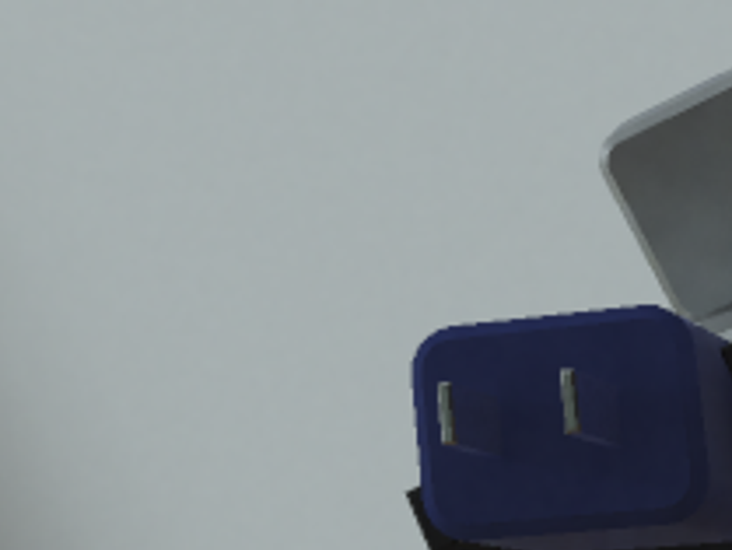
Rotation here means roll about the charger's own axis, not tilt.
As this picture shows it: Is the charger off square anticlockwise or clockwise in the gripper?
Clockwise

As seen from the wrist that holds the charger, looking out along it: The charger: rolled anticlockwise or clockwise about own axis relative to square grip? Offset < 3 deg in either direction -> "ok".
Anticlockwise

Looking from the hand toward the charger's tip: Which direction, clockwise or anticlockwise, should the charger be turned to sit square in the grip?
Clockwise
